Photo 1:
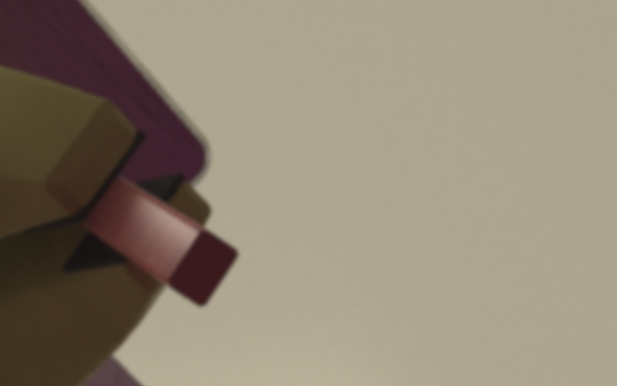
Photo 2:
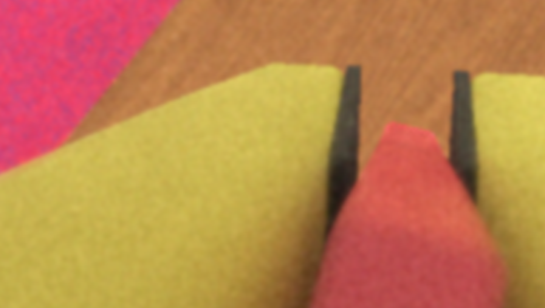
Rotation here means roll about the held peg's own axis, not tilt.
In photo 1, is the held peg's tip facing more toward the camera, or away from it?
Toward
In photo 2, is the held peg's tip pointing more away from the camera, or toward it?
Away
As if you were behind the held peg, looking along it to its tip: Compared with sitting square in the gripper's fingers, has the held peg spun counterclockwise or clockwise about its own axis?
Clockwise
